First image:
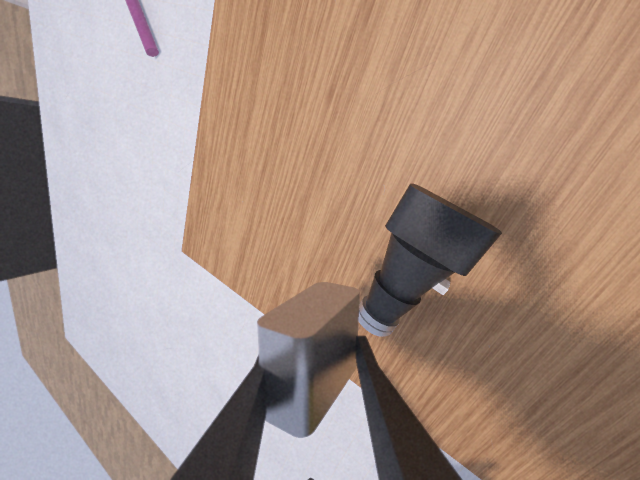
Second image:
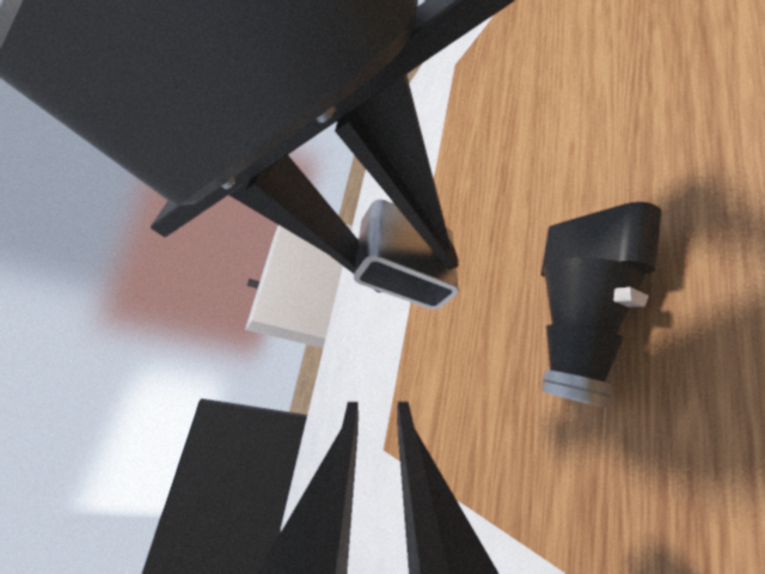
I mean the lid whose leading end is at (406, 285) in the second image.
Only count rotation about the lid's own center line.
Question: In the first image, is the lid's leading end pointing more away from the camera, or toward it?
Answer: away
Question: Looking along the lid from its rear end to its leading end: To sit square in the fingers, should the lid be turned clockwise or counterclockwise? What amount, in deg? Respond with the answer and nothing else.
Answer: counterclockwise, 30°
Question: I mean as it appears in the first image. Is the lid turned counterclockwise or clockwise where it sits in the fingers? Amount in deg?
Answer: clockwise, 30°
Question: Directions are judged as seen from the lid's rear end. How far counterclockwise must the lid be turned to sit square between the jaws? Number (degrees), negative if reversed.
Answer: +30
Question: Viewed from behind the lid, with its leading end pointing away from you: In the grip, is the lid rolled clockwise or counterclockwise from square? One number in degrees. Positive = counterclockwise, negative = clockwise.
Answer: -30
